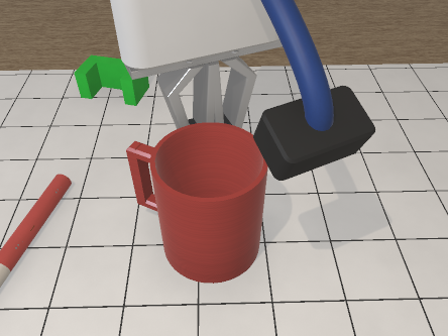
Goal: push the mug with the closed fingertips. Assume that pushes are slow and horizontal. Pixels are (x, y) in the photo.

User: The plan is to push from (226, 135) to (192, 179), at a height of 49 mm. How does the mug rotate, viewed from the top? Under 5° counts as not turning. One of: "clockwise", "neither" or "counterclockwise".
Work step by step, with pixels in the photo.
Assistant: In the photo, it goes mostly down.
The center of mass is at (203, 207). Projected to the push's height, it's at (203, 200).
The push's line passes left of the center of mass.
Pushing down, left of the center of mass, turns it counterclockwise.
Answer: counterclockwise
